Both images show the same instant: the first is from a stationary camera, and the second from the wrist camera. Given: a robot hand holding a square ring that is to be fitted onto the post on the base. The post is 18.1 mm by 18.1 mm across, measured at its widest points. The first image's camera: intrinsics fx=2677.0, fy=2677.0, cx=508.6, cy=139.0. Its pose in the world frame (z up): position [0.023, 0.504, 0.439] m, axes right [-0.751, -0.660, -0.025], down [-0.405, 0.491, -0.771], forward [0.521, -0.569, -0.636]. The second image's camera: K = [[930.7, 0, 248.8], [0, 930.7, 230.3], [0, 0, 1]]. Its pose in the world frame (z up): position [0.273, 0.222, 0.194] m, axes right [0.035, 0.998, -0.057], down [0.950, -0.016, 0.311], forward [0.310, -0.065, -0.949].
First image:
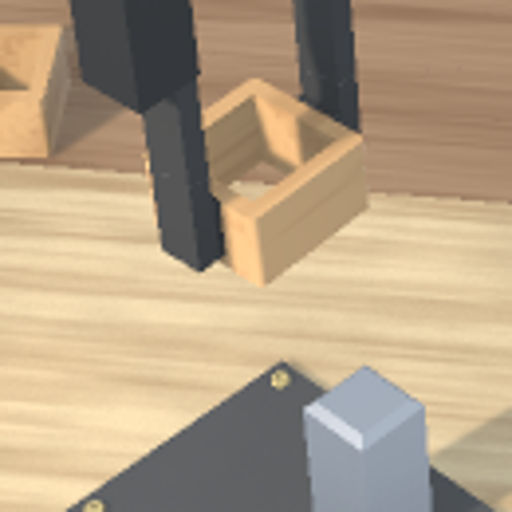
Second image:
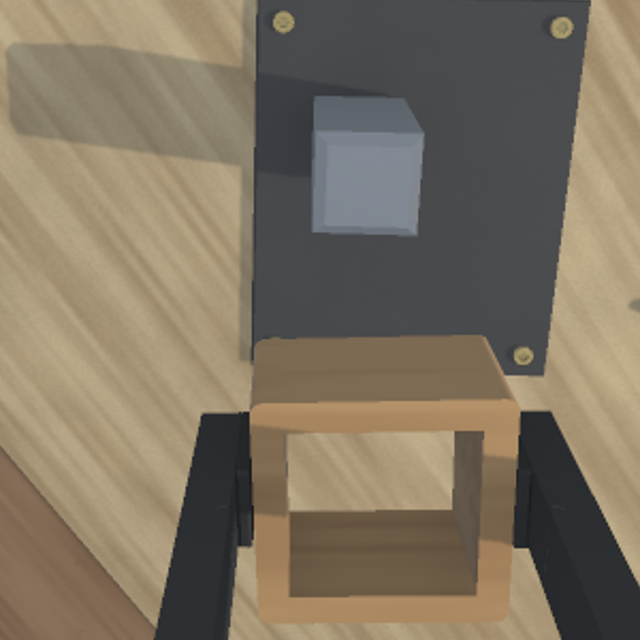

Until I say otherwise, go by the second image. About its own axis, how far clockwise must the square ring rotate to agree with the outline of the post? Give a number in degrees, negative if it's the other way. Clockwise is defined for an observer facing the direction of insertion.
3

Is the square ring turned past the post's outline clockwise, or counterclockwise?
counterclockwise
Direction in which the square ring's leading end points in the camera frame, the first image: [0.04, 0.76, 0.65]
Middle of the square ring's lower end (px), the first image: (262, 214)
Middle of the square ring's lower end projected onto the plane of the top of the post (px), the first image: (276, 337)
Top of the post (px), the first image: (363, 400)
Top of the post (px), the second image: (367, 187)

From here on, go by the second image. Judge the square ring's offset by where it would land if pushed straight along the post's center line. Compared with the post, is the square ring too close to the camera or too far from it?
Too far
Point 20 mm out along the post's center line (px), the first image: (357, 331)

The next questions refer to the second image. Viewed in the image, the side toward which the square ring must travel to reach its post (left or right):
Right
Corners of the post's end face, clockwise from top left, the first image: (315, 402), (364, 367), (411, 399), (362, 435)

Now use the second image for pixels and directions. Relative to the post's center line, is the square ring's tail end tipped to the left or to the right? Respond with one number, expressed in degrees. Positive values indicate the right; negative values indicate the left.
1

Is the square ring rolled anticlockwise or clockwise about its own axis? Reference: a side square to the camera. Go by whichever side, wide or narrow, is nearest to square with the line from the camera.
Clockwise
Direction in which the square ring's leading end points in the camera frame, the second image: [0.04, -0.31, 0.95]
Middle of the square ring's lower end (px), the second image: (370, 439)
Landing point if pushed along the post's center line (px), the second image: (357, 336)
